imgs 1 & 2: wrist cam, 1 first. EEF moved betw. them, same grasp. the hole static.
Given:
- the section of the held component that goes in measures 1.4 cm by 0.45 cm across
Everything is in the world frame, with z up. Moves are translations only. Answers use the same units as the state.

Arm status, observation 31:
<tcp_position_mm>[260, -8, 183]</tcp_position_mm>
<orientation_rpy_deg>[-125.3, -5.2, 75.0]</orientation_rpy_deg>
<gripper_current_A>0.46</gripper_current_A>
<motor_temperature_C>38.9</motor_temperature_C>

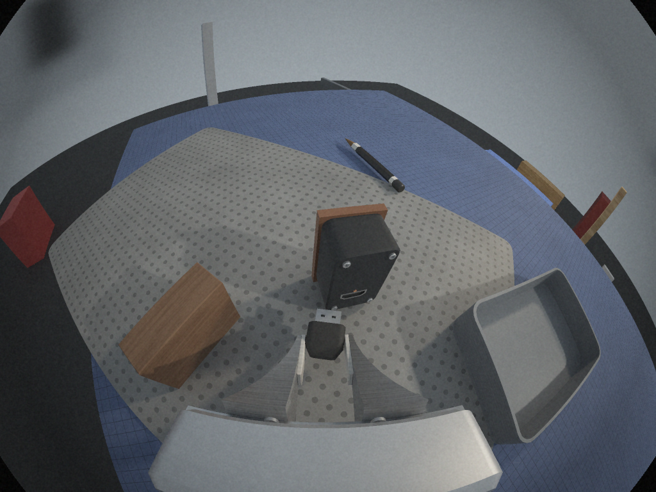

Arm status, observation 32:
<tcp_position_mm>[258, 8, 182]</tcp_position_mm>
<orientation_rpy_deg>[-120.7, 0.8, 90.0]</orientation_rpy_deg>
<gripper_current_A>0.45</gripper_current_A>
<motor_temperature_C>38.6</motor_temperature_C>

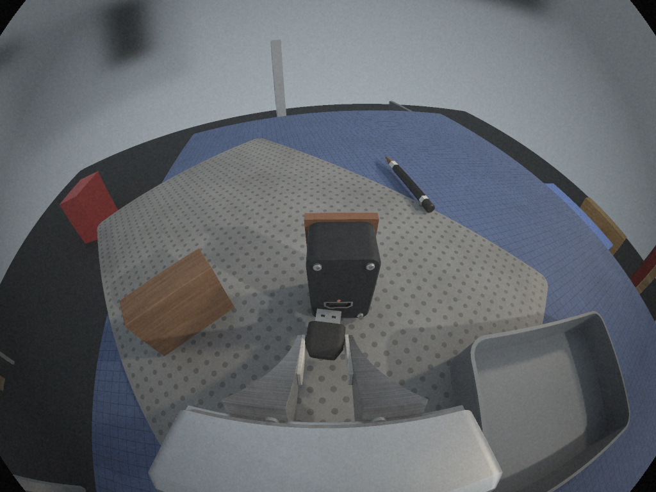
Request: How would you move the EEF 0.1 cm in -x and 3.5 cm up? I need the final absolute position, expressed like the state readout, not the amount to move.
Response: [257, 8, 217]
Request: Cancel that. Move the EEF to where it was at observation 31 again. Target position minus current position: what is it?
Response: [2, -16, 1]
